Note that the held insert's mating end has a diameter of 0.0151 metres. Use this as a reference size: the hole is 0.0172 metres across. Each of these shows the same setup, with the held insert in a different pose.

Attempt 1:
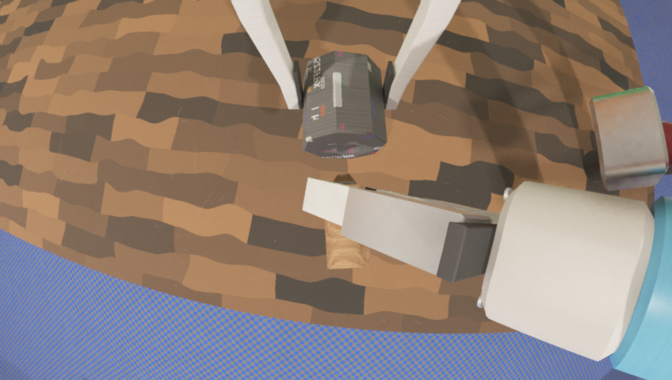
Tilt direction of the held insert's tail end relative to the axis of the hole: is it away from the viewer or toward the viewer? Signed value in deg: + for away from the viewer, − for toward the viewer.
-1.4
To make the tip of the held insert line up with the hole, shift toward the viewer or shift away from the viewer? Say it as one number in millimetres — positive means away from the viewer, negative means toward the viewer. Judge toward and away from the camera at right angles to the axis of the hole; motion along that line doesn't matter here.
4.1
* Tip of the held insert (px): (343, 175)
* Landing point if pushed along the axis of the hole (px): (342, 147)
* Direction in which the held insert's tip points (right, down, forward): [-0.06, -0.97, 0.22]

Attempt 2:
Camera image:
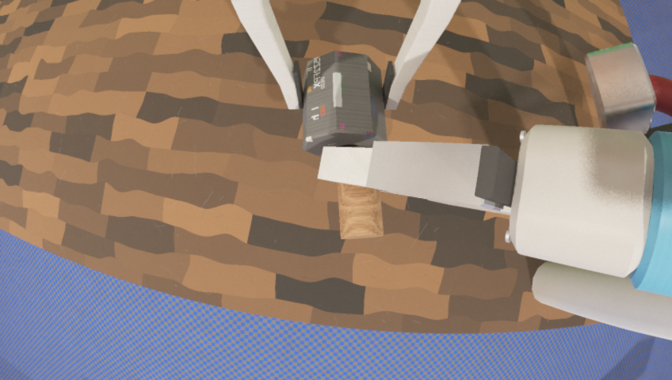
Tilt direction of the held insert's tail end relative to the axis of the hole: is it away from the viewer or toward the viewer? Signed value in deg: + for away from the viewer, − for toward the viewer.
-1.4
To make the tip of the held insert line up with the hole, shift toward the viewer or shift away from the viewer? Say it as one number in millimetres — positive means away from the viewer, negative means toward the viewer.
2.2
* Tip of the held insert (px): (355, 148)
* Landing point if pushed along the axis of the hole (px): (355, 147)
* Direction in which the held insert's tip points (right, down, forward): [-0.06, -0.97, 0.22]

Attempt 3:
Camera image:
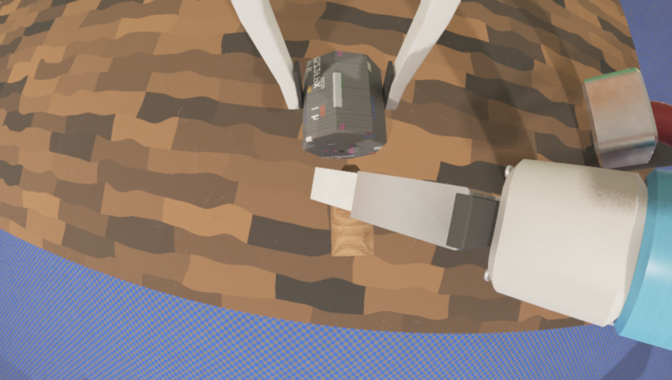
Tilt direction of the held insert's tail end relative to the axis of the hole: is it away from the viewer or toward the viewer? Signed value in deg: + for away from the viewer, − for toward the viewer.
0.0
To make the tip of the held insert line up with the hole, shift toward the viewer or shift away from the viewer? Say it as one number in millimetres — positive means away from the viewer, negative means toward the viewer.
0.0
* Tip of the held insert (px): (350, 166)
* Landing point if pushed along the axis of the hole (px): (349, 148)
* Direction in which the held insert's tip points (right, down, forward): [-0.02, -0.98, 0.19]

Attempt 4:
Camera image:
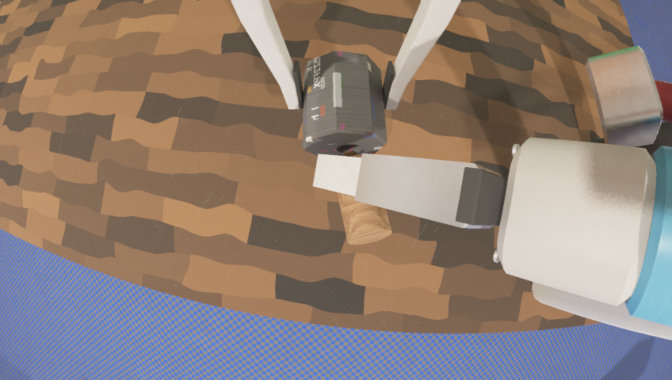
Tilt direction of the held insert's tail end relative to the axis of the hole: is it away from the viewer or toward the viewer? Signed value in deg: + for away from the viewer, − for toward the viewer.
-13.8
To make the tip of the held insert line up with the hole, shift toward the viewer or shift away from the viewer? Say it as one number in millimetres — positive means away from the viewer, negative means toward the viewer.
0.5
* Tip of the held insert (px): (349, 154)
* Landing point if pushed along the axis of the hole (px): (349, 148)
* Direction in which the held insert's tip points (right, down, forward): [-0.19, -0.89, 0.42]

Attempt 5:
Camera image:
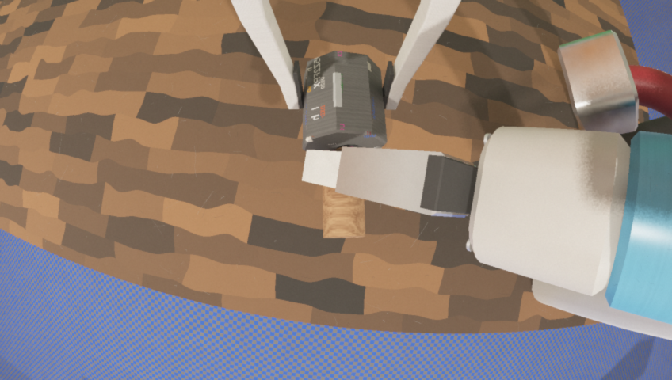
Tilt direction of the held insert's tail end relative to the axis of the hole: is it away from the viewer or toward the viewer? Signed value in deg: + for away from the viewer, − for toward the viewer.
0.0
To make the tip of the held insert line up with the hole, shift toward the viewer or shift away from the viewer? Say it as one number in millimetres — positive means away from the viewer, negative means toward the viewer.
-0.5
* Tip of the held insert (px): (342, 149)
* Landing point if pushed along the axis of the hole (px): (342, 149)
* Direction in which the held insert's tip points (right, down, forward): [-0.02, -0.98, 0.19]

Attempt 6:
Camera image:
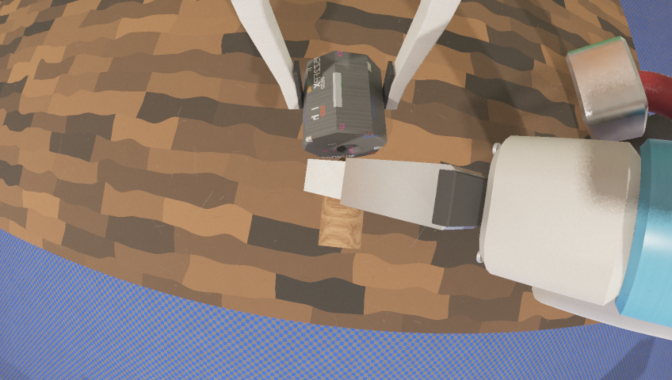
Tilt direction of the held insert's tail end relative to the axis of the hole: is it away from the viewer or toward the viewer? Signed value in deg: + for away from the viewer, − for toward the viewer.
0.8
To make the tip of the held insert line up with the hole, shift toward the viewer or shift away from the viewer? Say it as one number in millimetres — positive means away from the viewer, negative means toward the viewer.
1.1
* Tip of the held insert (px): (347, 158)
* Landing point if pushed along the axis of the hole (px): (347, 148)
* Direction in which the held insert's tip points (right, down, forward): [0.09, -0.98, 0.17]

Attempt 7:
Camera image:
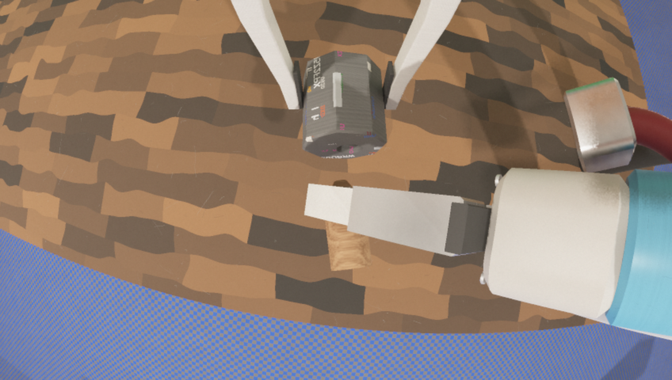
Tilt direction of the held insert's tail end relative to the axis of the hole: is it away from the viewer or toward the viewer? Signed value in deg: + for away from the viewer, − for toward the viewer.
-1.3
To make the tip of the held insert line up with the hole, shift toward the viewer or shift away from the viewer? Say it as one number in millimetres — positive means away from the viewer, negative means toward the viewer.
-6.5
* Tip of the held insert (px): (340, 181)
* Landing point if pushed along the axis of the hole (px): (339, 152)
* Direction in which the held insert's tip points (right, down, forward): [-0.13, -0.97, 0.22]

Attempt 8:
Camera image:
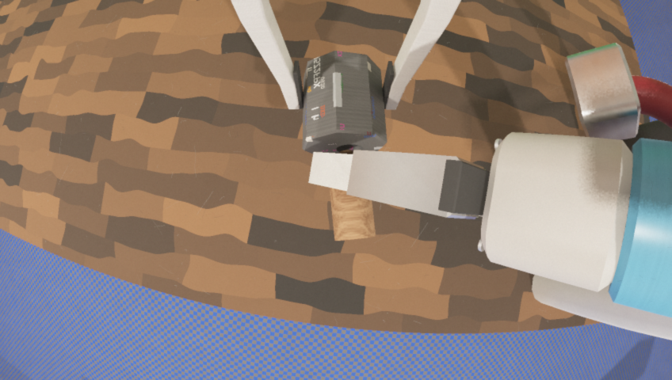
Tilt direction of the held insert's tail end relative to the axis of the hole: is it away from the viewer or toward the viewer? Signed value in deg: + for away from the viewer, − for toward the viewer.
3.9
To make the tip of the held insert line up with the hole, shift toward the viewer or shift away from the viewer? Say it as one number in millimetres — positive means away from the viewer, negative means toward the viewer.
-1.8
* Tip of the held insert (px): (345, 151)
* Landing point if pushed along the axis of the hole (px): (345, 150)
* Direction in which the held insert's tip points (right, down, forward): [-0.10, -0.99, 0.13]
